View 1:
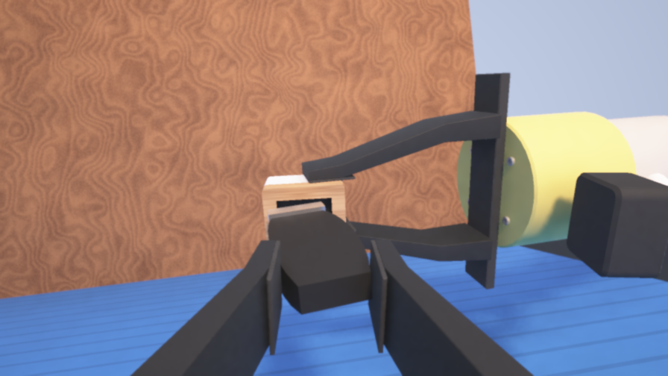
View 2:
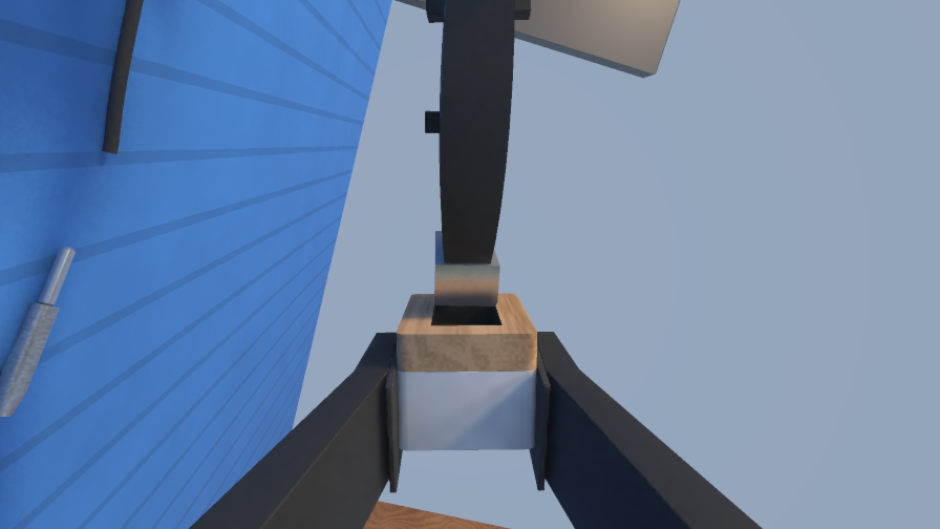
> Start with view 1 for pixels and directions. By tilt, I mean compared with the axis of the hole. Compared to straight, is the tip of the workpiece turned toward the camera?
No
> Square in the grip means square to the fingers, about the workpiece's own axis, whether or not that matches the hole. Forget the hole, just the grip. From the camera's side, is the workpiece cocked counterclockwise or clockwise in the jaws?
counterclockwise
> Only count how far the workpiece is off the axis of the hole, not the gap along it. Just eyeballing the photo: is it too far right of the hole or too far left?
It's too far left.
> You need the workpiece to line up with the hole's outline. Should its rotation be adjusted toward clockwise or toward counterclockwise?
It should be adjusted toward clockwise.
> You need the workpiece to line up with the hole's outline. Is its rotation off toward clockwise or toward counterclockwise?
It's off toward counterclockwise.
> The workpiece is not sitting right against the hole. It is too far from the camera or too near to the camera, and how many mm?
Too far from the camera, by 1.1 mm.
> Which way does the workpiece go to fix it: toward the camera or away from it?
Toward the camera, 1.1 mm.
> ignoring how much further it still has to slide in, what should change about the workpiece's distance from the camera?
make it closer
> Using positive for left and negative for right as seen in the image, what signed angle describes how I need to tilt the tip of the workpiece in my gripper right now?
-10.7°
